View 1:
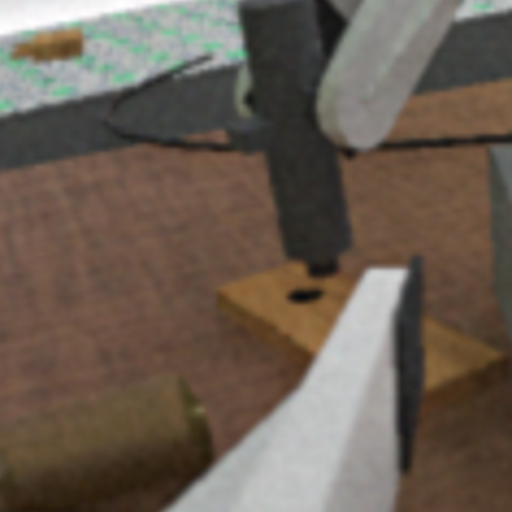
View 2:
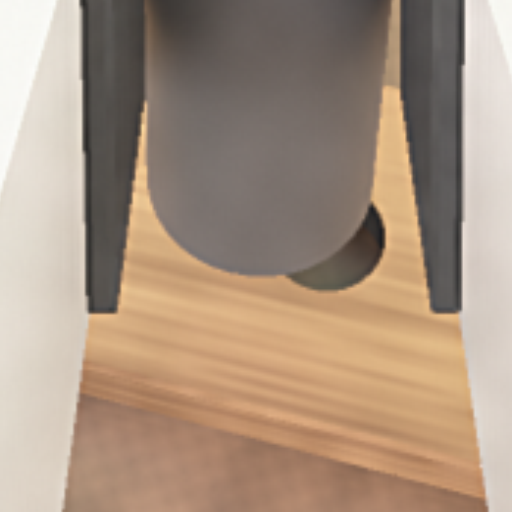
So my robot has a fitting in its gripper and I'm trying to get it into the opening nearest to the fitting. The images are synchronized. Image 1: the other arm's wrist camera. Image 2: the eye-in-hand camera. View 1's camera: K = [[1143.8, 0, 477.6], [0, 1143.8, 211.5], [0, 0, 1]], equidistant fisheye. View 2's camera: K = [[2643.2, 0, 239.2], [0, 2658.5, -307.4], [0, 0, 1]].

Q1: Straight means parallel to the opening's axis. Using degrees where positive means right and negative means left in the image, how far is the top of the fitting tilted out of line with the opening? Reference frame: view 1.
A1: -4.5°

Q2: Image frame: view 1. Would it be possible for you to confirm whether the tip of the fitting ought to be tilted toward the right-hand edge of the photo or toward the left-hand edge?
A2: It ought to be tilted toward the left-hand edge.

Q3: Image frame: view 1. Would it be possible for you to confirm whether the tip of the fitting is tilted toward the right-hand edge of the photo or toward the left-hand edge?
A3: It is tilted toward the right-hand edge.

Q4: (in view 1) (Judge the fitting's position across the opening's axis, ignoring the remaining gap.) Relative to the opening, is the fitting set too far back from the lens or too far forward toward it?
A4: Too far forward toward the lens, 2 mm.

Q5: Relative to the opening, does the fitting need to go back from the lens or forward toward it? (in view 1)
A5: Back from the lens, 2 mm.

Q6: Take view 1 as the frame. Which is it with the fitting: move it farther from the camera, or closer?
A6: Move it farther from the camera, 2 mm.

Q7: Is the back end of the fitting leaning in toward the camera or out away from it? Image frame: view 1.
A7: toward

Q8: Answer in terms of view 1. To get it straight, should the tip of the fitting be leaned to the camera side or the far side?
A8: Lean it 2.1° to the camera side.

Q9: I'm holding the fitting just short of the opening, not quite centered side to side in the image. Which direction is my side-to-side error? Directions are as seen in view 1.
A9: Rightward.

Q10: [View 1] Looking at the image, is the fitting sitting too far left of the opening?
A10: No

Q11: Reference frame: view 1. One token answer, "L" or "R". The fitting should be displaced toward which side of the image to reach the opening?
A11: L
